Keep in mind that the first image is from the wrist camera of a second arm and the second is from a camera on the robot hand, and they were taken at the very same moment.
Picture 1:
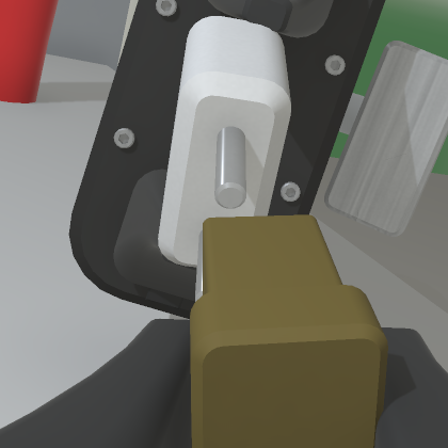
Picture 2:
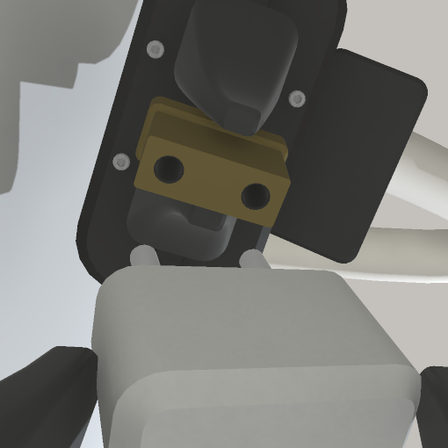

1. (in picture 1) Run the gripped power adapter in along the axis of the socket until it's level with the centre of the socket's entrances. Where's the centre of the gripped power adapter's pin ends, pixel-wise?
(231, 361)
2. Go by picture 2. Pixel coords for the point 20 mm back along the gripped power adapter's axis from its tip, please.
(227, 322)
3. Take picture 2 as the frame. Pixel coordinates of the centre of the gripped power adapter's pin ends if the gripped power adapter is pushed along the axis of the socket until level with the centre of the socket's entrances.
(200, 192)
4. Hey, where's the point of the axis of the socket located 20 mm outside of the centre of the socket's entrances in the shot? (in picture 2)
(213, 225)
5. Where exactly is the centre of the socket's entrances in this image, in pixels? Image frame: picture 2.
(212, 183)
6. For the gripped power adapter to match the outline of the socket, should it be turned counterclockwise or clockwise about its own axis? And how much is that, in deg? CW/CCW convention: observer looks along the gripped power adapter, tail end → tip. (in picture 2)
Clockwise, 8.7°
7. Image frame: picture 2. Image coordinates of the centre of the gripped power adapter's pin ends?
(198, 256)
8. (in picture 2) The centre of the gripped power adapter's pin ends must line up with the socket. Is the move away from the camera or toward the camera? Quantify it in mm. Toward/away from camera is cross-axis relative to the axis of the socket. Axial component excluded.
Toward, 2.2 mm
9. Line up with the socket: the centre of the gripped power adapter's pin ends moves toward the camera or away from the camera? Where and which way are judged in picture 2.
Toward
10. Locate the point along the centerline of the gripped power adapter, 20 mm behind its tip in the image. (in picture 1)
(221, 176)
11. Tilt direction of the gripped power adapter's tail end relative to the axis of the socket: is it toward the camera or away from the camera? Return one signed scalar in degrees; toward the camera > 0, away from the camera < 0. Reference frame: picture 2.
-0.3
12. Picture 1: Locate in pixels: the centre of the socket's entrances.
(258, 346)
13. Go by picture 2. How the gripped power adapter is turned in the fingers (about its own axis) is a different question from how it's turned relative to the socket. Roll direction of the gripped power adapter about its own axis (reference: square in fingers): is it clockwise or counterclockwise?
Clockwise
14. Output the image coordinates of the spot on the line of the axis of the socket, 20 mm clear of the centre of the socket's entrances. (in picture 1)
(244, 264)
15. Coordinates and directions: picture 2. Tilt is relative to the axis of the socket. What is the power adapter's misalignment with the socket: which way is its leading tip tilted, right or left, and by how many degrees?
Left, 13.1 degrees
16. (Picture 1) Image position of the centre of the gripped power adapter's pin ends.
(219, 252)
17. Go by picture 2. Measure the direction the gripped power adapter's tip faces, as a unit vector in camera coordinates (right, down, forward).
[-0.30, -0.41, 0.86]
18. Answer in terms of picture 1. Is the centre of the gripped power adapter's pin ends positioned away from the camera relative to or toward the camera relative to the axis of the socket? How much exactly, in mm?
Away, 1.4 mm
